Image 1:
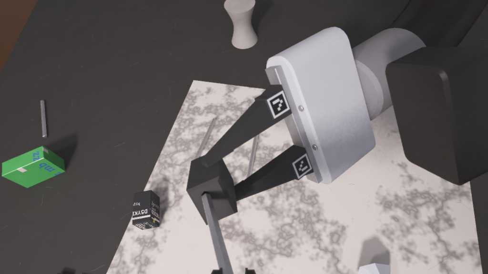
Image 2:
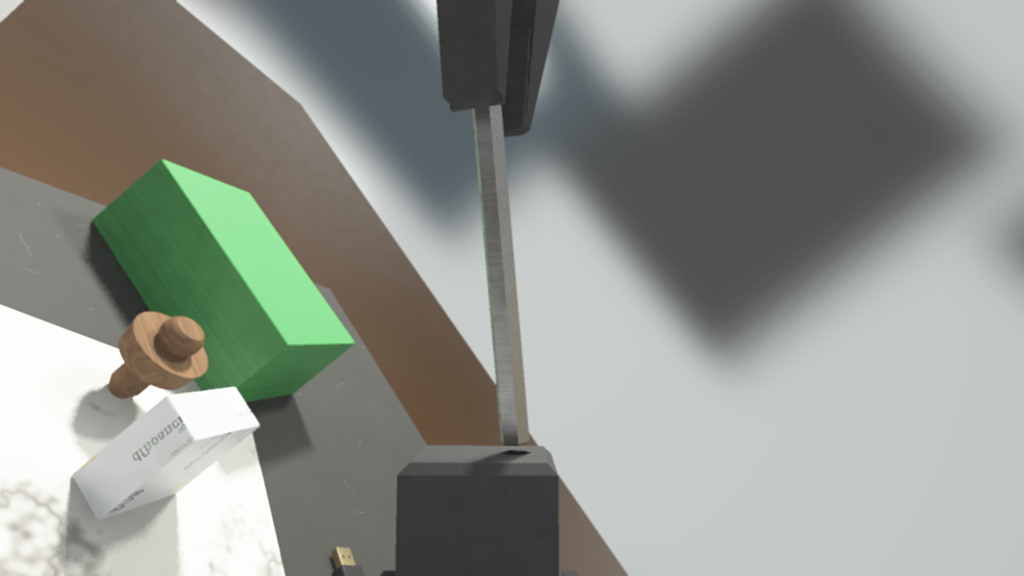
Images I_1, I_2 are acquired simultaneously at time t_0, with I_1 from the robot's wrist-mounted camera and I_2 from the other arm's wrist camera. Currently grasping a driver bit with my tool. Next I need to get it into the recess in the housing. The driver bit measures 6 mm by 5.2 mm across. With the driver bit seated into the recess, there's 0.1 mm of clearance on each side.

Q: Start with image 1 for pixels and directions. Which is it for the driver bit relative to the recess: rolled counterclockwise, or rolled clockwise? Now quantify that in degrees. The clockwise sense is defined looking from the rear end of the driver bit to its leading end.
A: 18 degrees clockwise
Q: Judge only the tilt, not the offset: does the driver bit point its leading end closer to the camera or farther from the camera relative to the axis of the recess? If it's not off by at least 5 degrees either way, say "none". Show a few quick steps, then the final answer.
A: Leading end at (206, 197)
50 mm back along its center line: (222, 258)
If it were straight, that would be at (203, 258)
The difference has a component of 0.8 px farther from the camera
At about 1.83 px/mm, that's 0.8 / 1.83 = 0.4 mm
Its rear end leans asin(0.4 / 50) = 0° that way
Final answer: none
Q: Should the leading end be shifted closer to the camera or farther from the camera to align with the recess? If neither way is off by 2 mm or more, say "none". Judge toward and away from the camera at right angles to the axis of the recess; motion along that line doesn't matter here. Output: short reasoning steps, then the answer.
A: Image 1: leading end at (206, 197), recess at (206, 195)
Image 2: leading end at (515, 442), recess at (515, 452)
Let g be the gap along the axis, d the offset away from image 1's camera, and s the offset to the right in image 1
s ≈ 0.0 mm
In image 1 it looks 1.1 mm out along the axis: 0.52 g + 0.85 d = 1.1
In image 2 it looks 2.0 mm out along the axis: 0.98 g + 0.08 d - 0.15 s = 2.0
Solving: g = 2.0 mm, d = 0.0 mm
Final answer: none
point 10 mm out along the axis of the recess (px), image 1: (205, 204)
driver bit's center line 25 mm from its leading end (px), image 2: (504, 316)
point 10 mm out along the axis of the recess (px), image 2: (515, 401)
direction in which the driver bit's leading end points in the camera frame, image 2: [0.09, 1.00, 0.04]
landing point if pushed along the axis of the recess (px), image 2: (515, 452)
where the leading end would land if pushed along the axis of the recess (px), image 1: (206, 195)
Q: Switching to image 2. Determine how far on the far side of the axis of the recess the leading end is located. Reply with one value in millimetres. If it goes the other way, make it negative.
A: +0.1
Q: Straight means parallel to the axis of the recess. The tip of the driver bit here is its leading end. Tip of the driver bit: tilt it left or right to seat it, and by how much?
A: Left by 5°
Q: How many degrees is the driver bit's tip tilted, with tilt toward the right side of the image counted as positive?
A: 5°
